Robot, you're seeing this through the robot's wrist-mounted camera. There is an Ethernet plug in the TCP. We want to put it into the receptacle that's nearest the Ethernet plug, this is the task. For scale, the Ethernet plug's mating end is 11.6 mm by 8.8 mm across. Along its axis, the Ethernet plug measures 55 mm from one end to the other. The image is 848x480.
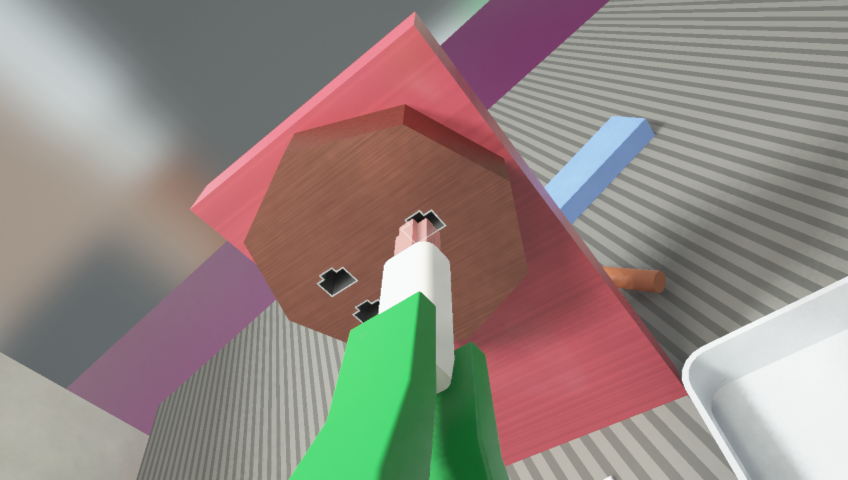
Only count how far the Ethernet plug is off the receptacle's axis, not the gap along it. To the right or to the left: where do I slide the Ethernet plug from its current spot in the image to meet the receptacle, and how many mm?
To the right, 1.7 mm
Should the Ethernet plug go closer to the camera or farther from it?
Farther
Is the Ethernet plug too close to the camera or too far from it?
Too close
